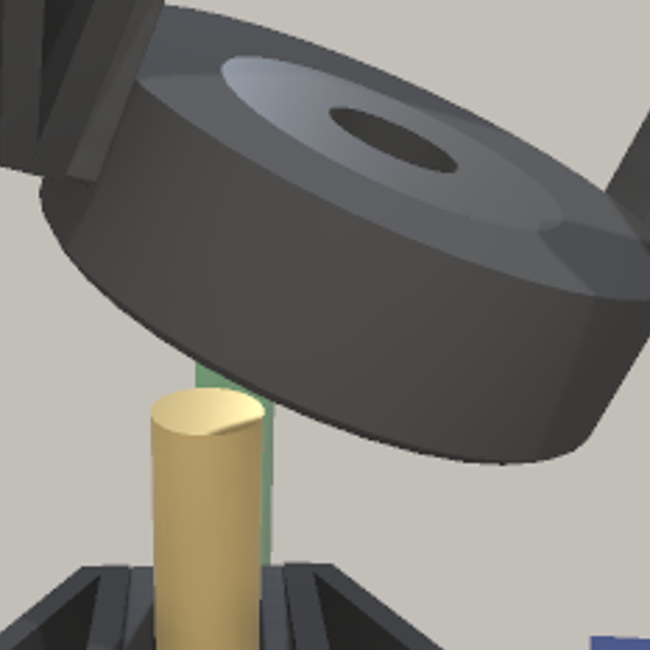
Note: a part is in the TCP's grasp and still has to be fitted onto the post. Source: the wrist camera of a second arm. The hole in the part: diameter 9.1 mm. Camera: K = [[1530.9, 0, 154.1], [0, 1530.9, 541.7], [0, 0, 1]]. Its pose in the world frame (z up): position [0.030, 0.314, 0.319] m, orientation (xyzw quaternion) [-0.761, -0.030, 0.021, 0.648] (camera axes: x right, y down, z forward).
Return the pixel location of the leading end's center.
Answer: (316, 301)
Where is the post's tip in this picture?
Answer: (206, 411)
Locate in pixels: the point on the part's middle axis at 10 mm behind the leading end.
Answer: (380, 166)
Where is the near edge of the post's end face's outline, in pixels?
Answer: (204, 435)
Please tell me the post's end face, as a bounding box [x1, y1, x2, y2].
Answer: [150, 387, 263, 435]
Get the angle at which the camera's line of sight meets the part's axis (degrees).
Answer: 72
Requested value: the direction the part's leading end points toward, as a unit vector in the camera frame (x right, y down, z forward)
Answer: [-0.36, 0.80, 0.49]
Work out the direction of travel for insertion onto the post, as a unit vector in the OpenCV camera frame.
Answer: [0.02, 0.87, 0.50]
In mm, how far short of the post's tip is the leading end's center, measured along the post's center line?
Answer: 9.2 mm
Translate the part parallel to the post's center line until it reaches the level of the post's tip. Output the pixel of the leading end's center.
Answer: (312, 425)
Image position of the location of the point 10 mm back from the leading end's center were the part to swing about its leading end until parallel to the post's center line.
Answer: (322, 154)
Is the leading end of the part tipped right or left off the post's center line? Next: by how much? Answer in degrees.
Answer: 22° left
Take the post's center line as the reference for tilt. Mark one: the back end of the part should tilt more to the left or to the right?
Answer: left
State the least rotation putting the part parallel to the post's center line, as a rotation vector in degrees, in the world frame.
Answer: [0, -21, -8]
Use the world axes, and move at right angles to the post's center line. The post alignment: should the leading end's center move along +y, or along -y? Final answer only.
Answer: +y
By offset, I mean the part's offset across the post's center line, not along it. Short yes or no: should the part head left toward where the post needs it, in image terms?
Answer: Yes
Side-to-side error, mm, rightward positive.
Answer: 7.5 mm
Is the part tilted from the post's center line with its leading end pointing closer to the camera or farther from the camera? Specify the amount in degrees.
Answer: 0°
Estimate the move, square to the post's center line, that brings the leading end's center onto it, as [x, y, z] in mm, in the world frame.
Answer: [-7.5, 1.9, 0.7]
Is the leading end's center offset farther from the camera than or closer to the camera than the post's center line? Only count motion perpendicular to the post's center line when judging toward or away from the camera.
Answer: closer
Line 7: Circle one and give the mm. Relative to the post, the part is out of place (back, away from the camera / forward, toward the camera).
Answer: Forward, toward the camera, 2.1 mm
